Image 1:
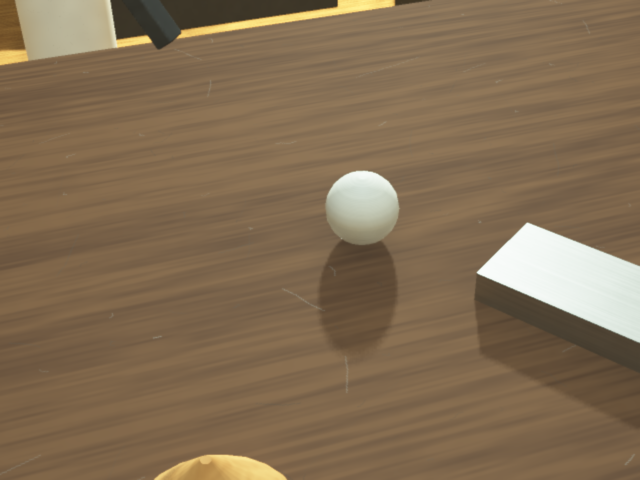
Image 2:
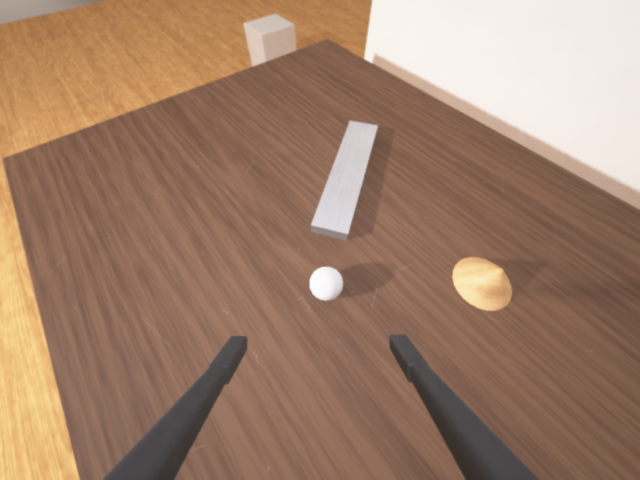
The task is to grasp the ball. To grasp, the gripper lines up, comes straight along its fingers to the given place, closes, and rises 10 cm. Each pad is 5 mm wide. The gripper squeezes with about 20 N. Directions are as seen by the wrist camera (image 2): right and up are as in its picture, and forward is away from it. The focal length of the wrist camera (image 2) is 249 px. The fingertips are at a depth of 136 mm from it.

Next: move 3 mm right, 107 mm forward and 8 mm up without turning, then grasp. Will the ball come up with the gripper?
Yes

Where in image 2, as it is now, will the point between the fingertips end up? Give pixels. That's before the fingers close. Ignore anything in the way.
[322, 288]

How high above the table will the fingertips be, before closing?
14 mm
